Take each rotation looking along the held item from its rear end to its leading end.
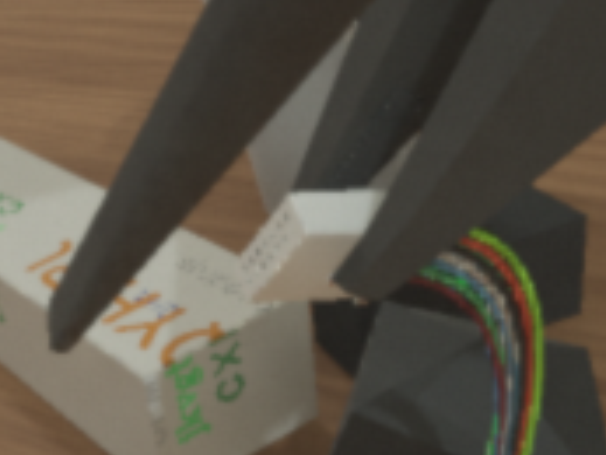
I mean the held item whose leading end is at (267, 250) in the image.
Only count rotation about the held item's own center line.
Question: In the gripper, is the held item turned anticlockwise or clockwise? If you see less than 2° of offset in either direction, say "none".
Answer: anticlockwise

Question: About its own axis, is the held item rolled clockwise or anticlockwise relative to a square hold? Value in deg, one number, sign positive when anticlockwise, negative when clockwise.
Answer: 28
